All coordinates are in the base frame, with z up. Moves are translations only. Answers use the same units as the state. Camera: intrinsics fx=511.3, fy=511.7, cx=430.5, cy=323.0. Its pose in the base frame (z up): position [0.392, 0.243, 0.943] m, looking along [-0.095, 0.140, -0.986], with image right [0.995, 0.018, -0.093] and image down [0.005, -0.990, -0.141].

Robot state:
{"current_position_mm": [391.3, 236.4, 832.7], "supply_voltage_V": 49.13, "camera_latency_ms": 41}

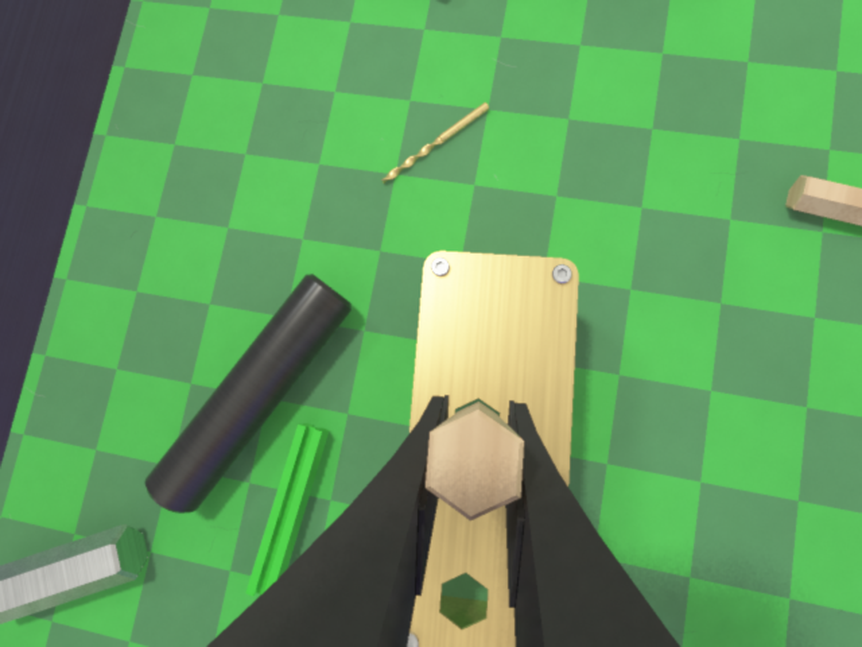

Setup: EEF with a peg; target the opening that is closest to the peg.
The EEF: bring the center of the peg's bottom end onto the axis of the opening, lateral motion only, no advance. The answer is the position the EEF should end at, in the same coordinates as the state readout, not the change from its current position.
[391.1, 236.4, 832.7]
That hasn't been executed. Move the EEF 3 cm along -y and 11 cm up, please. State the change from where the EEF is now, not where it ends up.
[0.0, -30.0, 110.0]
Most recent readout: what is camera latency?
41 ms
